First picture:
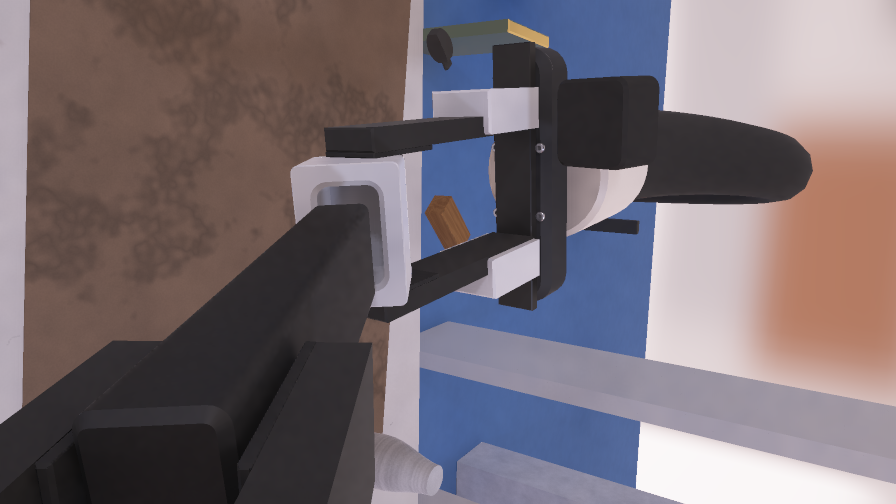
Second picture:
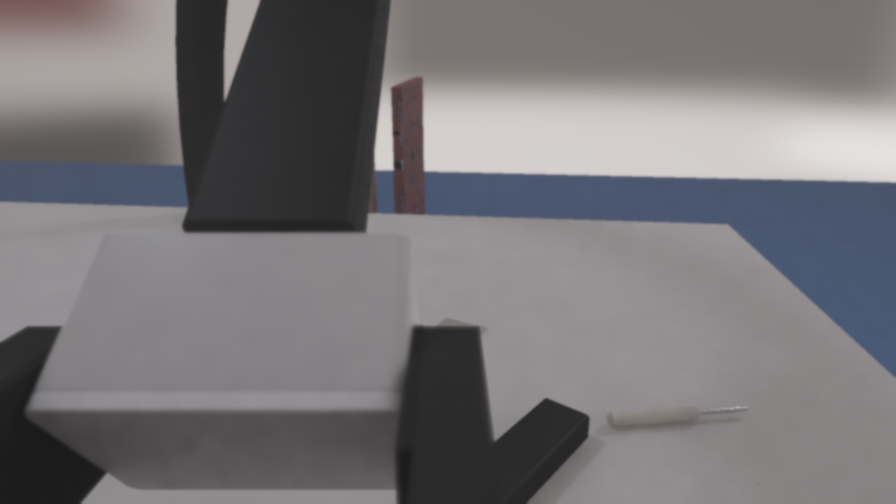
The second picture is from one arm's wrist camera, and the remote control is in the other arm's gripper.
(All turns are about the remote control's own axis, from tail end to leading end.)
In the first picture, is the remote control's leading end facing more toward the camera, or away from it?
Away
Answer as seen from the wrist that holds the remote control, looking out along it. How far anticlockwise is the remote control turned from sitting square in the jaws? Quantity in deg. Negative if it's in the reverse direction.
3
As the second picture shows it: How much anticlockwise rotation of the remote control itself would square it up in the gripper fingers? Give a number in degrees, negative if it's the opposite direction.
3
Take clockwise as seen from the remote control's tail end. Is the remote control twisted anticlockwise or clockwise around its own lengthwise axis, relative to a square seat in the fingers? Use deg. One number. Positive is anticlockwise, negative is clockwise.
3
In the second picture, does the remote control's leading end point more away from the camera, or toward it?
Toward
